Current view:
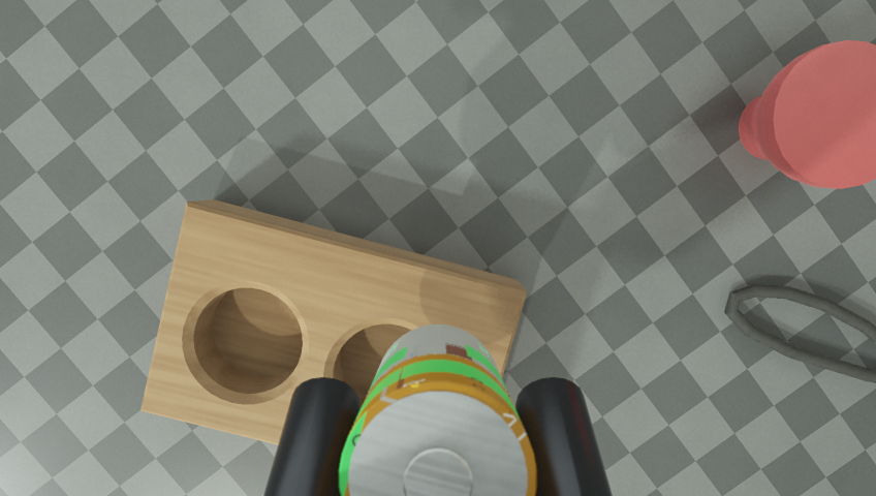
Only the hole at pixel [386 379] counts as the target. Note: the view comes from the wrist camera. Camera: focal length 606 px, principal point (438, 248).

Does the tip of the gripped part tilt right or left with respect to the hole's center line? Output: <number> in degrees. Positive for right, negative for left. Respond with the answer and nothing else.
+1
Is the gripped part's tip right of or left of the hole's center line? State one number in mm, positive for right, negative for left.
+12
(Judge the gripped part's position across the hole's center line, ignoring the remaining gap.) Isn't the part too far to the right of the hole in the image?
Yes
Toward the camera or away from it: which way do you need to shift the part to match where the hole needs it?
Away
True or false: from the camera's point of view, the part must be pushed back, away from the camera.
True
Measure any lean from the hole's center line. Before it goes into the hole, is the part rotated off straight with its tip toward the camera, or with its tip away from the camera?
It's rotated with its tip away from the camera.
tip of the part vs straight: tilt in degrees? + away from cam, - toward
+5°
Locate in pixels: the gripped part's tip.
(437, 384)
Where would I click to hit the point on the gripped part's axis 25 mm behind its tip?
(437, 421)
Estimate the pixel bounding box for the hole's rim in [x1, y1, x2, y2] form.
[331, 326, 440, 431]
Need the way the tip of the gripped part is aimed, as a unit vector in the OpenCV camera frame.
[0.00, -0.02, 1.00]
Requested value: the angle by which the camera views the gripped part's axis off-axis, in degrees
14
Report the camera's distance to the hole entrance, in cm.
15.0 cm
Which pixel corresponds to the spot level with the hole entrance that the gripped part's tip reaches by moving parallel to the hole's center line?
(437, 361)
